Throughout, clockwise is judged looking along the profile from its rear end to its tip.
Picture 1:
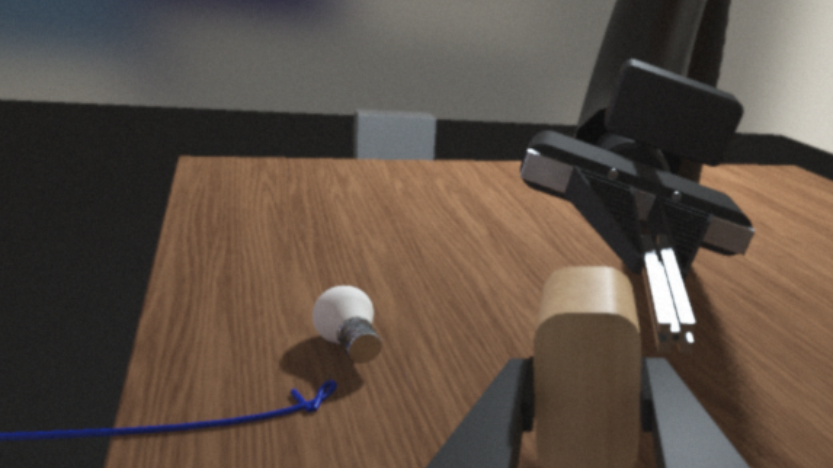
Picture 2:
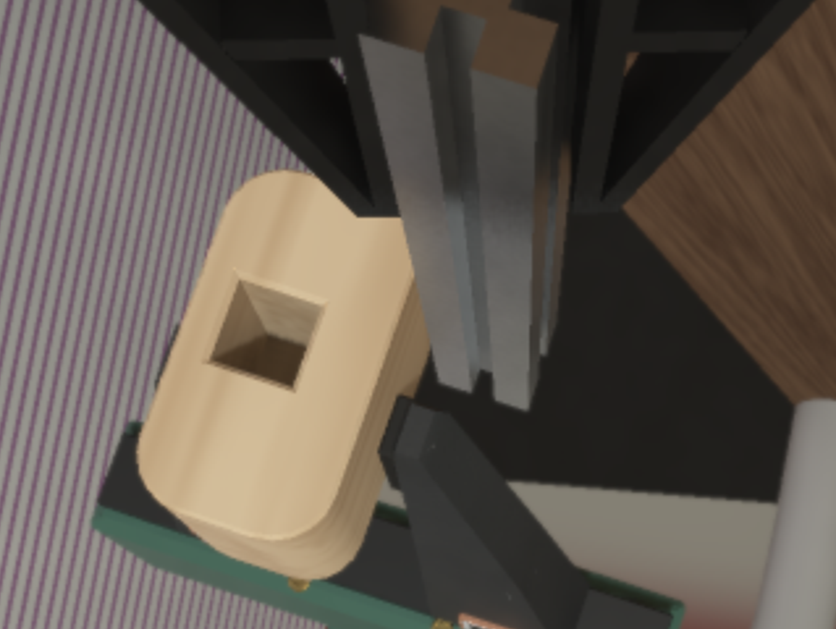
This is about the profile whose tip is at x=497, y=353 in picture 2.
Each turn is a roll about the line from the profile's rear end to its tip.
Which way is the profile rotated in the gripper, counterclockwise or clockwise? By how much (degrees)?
clockwise, 19 degrees
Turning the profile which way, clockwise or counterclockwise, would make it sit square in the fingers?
counterclockwise
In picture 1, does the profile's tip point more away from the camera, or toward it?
toward
